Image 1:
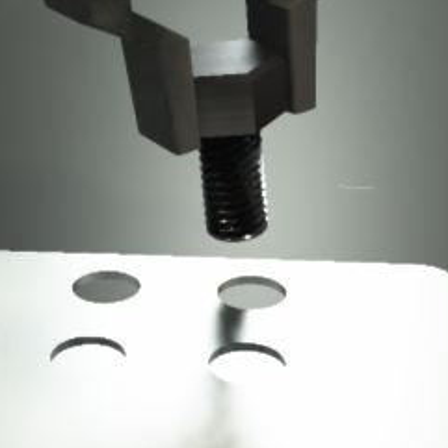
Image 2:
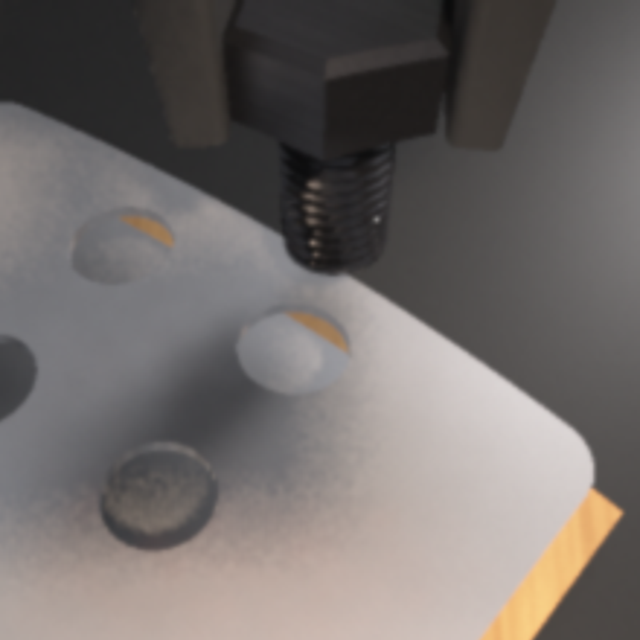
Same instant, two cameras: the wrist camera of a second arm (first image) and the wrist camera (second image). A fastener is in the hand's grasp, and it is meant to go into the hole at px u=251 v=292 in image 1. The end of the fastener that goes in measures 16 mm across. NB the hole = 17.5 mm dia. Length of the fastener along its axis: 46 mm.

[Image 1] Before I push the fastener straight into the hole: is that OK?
Not yet. Tilt the fastener's tail end 5 degrees to the right, pivoting on its tip. Shift the fastener 4.0 mm to the right and 14.5 mm toward the viewer. Then push it straight in.
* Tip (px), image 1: [237, 228]
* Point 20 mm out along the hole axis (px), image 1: [253, 219]
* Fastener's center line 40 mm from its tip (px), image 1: [224, 80]
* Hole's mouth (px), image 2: [294, 347]
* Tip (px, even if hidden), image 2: [334, 241]
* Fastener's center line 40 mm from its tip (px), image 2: [341, 38]
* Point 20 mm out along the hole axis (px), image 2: [303, 271]
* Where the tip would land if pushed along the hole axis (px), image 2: [327, 279]
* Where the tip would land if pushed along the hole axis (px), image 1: [236, 263]
